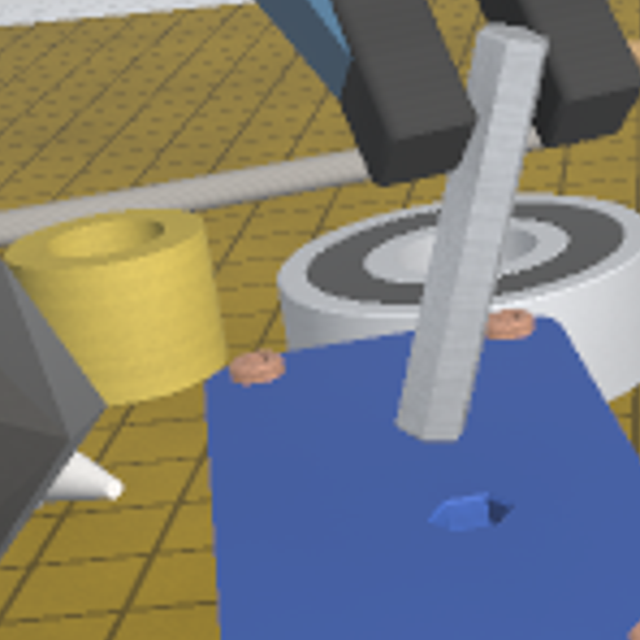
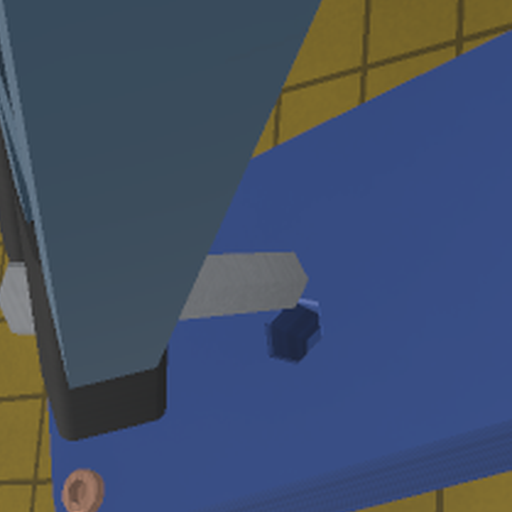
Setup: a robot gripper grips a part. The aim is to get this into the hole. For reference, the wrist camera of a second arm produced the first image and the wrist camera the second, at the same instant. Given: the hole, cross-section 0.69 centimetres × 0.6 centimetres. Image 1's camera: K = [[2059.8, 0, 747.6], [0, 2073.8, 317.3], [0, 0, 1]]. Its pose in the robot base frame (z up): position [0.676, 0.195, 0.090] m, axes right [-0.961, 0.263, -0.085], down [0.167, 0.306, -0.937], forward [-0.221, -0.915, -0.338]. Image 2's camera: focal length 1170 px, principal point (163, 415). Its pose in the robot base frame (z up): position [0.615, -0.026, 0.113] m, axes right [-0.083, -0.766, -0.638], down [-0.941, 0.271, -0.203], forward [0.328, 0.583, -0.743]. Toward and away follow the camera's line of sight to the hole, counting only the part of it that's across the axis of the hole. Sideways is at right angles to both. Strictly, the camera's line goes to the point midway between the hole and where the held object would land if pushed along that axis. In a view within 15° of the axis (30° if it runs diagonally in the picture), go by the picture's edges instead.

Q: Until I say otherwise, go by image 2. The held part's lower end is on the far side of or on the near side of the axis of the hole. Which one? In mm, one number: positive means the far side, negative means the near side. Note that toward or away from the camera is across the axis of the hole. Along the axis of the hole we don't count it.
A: -1.3
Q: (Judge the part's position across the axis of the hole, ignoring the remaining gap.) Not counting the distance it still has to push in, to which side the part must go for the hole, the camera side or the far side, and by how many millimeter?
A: To the far side, 1.3 mm.
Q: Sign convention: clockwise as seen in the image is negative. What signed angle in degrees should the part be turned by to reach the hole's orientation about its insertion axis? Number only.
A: -10
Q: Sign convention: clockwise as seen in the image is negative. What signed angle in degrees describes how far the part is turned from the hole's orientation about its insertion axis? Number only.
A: 10
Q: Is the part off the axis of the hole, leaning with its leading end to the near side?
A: No
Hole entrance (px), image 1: (471, 511)
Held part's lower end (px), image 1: (429, 429)
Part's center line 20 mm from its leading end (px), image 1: (476, 211)
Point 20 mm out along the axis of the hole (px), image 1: (439, 290)
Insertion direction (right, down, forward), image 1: [0.09, 0.94, 0.34]
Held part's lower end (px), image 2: (283, 279)
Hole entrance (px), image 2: (293, 329)
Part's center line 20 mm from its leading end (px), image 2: (152, 289)
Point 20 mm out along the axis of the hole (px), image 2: (170, 273)
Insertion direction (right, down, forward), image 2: [0.64, 0.20, 0.74]
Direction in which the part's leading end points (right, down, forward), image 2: [0.63, -0.13, 0.76]
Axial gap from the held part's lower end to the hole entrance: 6.6 mm
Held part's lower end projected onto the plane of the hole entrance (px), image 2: (320, 298)
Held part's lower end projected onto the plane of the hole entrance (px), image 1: (439, 500)
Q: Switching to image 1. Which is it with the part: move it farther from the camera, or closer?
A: Move it closer to the camera, 3.4 mm.
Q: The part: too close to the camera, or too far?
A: Too far
